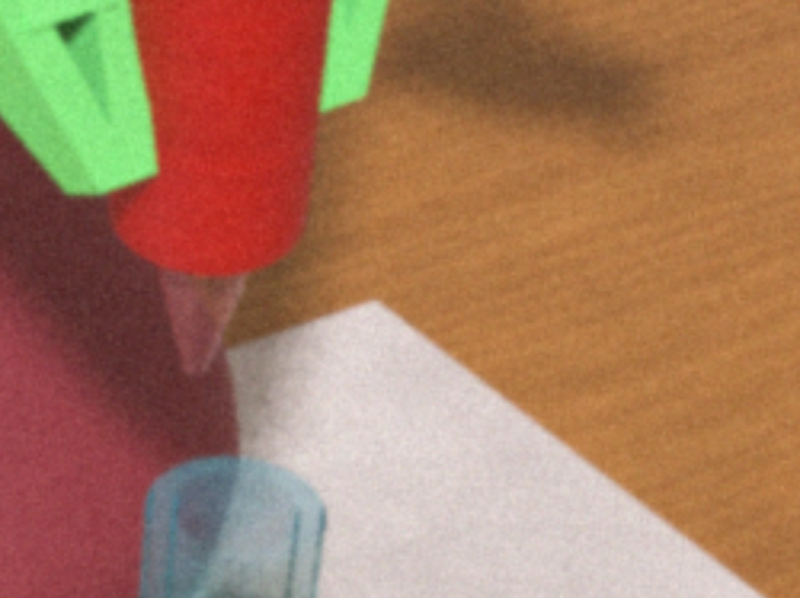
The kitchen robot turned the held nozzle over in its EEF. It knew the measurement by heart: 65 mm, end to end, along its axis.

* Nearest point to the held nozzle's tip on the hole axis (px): (246, 409)
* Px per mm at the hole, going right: 12.1
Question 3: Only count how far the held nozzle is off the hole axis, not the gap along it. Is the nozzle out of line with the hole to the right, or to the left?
left
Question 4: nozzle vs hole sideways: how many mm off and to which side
4.4 mm, left
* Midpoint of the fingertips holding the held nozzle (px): (220, 142)
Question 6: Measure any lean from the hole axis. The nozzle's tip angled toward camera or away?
away
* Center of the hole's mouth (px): (236, 510)
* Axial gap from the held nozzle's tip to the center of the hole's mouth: 10.2 mm
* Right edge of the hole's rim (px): (299, 516)
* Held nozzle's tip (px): (195, 368)
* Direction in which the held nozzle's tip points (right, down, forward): [-0.04, 0.65, 0.76]
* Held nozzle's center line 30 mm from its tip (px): (219, 62)
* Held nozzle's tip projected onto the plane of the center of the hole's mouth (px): (187, 468)
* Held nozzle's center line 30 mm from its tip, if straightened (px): (222, 26)
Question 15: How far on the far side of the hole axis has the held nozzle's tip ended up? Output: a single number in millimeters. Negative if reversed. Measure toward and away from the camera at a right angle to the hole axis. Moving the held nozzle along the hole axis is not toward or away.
+5.2
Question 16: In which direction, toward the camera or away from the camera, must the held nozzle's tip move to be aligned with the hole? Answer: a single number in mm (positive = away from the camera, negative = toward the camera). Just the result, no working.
-5.2
